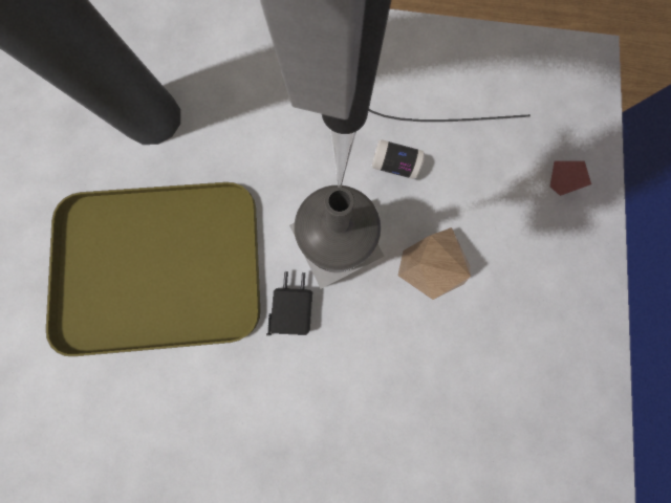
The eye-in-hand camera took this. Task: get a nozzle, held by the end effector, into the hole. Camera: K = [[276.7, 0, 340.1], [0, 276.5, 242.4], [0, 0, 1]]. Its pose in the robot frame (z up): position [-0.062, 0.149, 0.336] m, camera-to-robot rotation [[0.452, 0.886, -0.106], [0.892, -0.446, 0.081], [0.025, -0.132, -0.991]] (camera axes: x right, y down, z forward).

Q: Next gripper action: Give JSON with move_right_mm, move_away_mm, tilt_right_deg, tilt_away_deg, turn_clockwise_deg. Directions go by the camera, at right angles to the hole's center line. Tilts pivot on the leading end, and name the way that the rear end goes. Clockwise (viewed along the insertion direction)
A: {"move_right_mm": 0.4, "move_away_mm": -0.6, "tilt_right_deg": 0, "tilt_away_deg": 0, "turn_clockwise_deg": 0}
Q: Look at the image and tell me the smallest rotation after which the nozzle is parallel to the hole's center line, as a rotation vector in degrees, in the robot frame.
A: [0, 0, 0]
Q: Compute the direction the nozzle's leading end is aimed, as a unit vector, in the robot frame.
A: [0.01, 0.00, -1.00]
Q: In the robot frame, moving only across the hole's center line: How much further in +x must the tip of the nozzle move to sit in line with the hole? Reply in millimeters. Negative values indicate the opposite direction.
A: +0.7
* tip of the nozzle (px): (339, 185)
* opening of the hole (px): (339, 200)
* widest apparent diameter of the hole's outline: 22 px
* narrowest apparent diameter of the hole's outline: 21 px
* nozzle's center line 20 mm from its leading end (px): (341, 165)
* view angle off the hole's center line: 16°
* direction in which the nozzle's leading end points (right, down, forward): [-0.03, 0.14, 0.99]
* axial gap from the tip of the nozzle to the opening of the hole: 20.3 mm
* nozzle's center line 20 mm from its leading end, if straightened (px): (341, 166)
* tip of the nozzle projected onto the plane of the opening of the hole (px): (338, 199)
